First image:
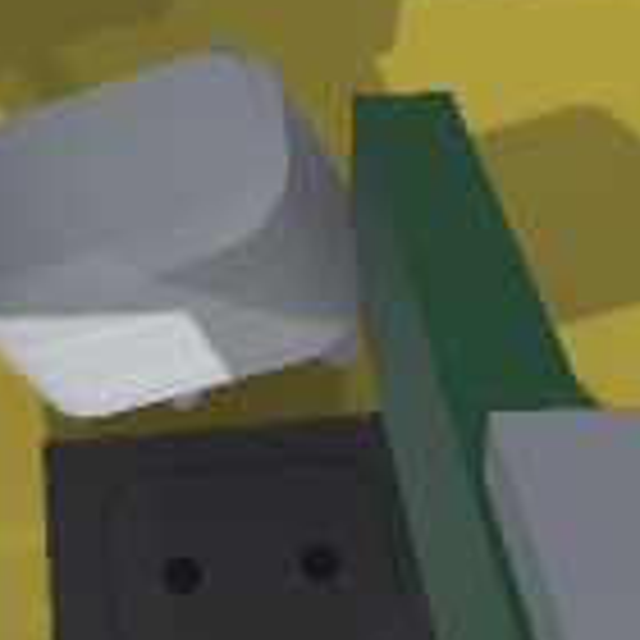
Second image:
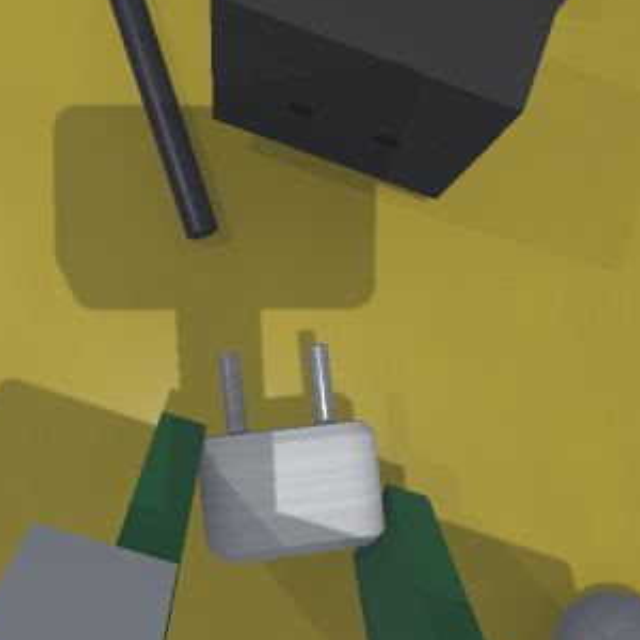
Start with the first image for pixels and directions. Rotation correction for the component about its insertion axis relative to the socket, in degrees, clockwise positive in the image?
-4

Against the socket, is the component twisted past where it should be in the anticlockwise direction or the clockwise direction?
clockwise

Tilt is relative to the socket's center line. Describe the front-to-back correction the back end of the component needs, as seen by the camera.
Leaning away from the camera

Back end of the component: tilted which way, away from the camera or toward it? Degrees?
Toward the camera, 4°

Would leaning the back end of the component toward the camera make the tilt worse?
Yes

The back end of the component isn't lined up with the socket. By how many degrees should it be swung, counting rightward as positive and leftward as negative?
+24°

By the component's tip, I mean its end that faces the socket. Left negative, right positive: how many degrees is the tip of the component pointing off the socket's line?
24°
